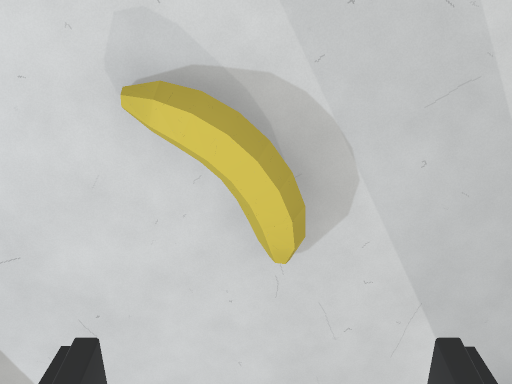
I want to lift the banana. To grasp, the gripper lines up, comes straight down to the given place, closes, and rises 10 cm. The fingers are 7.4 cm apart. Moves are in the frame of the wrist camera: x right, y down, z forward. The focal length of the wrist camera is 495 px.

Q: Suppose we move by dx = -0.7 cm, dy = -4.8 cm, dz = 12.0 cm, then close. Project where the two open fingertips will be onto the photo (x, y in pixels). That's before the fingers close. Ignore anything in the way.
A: (166, 172) and (324, 172)

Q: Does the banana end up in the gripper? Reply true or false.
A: false

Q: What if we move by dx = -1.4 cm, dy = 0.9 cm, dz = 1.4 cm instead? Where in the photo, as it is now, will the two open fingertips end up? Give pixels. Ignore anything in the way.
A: (66, 381) and (353, 382)
